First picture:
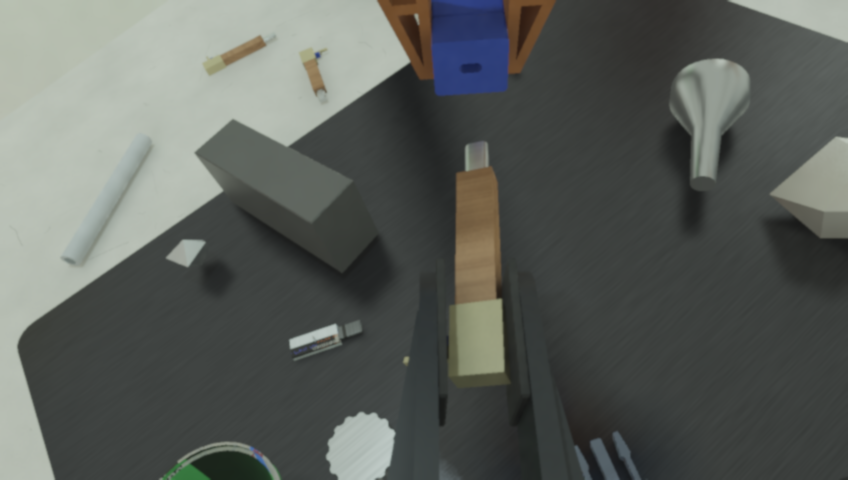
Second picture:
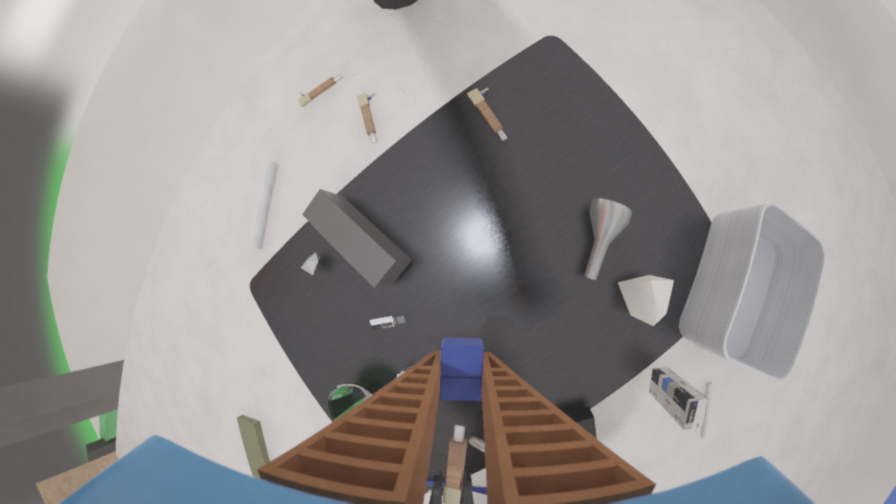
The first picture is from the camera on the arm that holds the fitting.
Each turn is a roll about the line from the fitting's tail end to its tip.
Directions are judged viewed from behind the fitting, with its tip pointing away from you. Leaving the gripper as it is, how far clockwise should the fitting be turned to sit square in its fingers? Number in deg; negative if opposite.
19
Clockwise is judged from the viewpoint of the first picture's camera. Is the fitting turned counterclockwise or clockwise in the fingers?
counterclockwise
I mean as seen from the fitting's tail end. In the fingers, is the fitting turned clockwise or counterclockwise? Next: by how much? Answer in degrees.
19 degrees counterclockwise
